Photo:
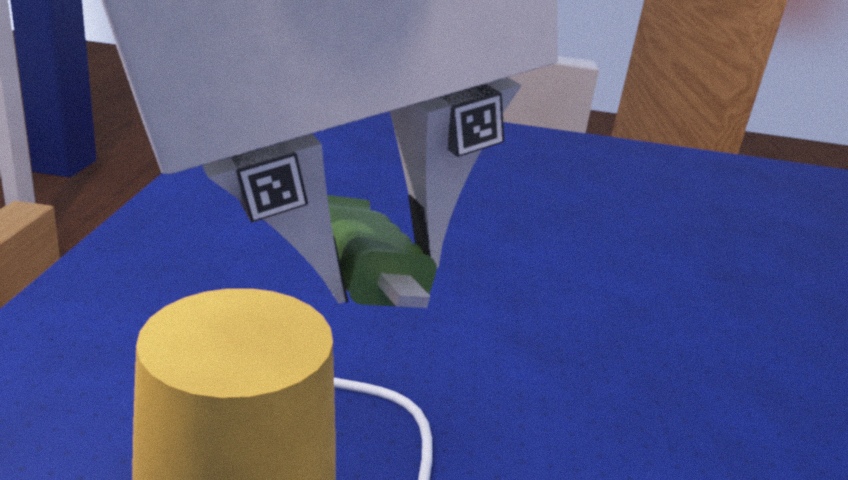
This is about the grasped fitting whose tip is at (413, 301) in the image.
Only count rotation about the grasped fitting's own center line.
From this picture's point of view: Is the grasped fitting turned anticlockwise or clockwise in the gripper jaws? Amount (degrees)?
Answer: Clockwise, 26 deg
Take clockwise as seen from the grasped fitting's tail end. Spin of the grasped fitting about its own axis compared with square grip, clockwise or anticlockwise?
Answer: Anticlockwise
